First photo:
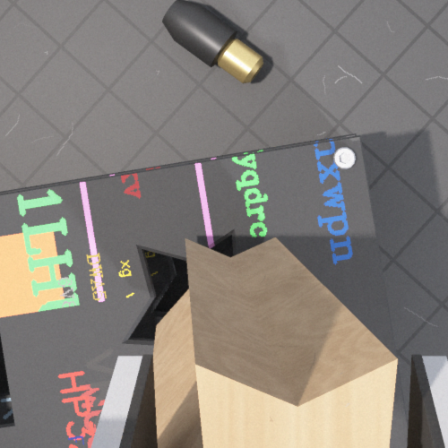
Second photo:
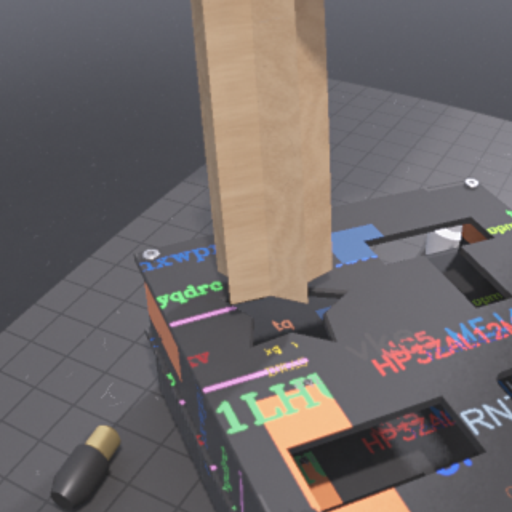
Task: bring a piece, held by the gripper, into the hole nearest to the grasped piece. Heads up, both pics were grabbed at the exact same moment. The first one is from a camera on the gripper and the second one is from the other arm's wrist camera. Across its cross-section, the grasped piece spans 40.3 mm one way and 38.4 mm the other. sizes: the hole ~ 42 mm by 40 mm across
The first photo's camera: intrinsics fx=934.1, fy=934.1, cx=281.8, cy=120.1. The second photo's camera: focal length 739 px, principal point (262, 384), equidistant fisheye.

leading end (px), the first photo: (230, 300)
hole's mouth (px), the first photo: (196, 304)
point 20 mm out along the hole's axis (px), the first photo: (185, 320)
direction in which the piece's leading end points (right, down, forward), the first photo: [-0.11, 0.02, 0.99]
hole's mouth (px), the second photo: (287, 307)
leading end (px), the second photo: (273, 278)
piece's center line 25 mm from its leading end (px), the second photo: (268, 211)
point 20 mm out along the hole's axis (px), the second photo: (288, 258)
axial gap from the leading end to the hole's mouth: 5.2 mm
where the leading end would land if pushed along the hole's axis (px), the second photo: (273, 290)
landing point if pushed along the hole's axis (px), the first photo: (232, 296)

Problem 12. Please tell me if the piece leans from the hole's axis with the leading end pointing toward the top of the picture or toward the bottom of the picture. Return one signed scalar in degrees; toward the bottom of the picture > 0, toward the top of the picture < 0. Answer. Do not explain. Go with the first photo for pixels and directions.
1

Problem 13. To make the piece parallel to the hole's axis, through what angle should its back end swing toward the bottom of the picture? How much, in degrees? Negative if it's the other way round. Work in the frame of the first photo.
1

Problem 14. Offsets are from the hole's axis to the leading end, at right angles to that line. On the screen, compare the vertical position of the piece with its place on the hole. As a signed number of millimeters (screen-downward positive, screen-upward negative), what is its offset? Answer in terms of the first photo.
-2.4 mm

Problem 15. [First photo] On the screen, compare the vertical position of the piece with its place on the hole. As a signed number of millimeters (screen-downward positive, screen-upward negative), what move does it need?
+2.4 mm

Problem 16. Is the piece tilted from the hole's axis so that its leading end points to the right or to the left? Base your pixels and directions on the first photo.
left

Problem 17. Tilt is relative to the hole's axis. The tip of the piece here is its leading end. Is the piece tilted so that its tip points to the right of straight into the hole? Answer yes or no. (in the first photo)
no

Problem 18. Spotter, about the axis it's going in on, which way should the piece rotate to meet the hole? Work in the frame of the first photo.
Counterclockwise

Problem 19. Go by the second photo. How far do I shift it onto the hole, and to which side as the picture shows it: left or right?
4.9 mm to the right
